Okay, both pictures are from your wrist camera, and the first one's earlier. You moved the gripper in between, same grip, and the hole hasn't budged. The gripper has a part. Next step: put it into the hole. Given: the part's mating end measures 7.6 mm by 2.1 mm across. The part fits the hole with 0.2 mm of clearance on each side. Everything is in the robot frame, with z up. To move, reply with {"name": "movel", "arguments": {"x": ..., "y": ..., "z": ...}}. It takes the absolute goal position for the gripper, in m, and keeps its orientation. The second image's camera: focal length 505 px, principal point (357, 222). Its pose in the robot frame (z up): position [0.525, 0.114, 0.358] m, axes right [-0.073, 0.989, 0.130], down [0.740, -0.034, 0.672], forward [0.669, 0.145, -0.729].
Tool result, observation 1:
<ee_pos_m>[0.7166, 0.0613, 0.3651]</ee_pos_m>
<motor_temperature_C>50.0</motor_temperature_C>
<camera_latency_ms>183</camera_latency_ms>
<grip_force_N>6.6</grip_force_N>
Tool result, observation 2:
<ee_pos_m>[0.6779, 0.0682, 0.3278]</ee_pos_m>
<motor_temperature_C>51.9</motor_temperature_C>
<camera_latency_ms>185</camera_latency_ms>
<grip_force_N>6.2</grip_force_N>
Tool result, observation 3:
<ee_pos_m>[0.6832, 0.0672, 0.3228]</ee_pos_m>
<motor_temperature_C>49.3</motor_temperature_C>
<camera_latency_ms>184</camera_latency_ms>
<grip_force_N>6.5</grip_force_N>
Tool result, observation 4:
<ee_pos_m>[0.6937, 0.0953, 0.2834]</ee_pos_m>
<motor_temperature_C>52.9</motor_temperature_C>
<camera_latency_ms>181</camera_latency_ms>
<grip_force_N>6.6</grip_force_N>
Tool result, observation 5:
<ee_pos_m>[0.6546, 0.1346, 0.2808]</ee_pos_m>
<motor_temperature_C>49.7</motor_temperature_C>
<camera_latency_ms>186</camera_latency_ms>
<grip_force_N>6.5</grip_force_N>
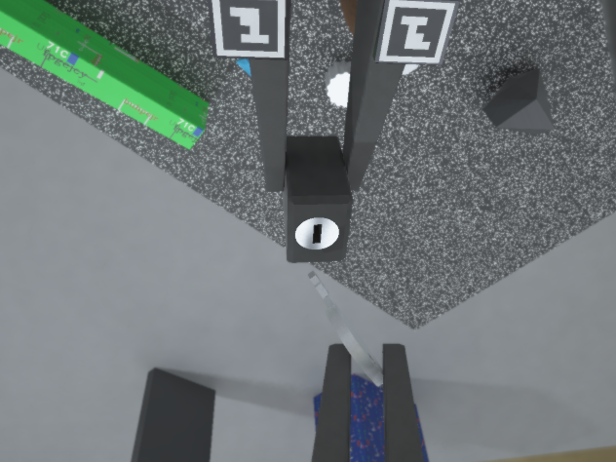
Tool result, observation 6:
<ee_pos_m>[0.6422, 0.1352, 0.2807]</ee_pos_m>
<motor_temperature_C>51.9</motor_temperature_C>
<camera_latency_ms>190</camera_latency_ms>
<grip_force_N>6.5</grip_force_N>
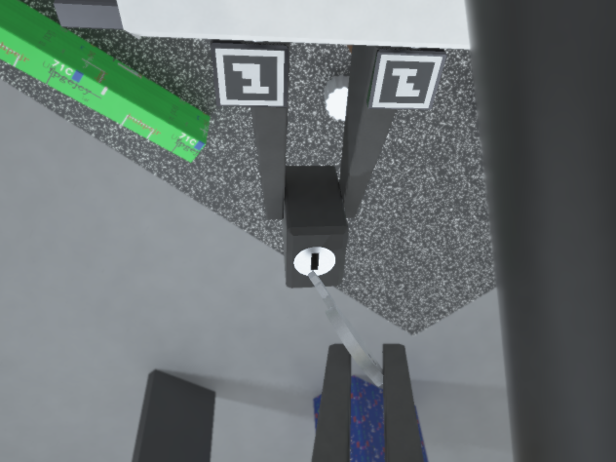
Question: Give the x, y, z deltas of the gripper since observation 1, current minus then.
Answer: [-0.0744, 0.0739, -0.0844]

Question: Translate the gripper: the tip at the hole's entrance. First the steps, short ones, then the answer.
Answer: Now at [0.6422, 0.1352, 0.2807]
Move by [-0.0008, 0.0012, -0.0047]
x: 0.6422 - 0.0008 = 0.6414
y: 0.1352 + 0.0012 = 0.1364
z: 0.2807 - 0.0047 = 0.2760
Answer: {"name": "movel", "arguments": {"x": 0.6414, "y": 0.1364, "z": 0.2760}}
